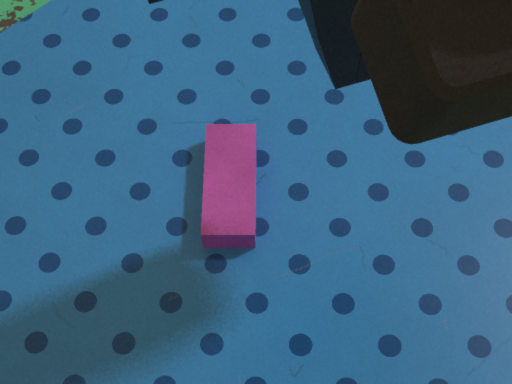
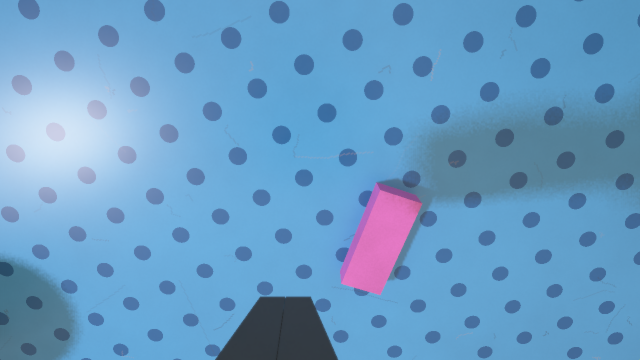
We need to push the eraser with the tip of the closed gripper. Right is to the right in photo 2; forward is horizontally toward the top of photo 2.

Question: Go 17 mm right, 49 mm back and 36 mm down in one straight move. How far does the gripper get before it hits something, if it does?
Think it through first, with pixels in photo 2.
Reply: Path of the gripper's tip: (286, 320) to (338, 357)
Height above the table: 76 mm to 39 mm
Nothing is in the way.
Answer: All the way
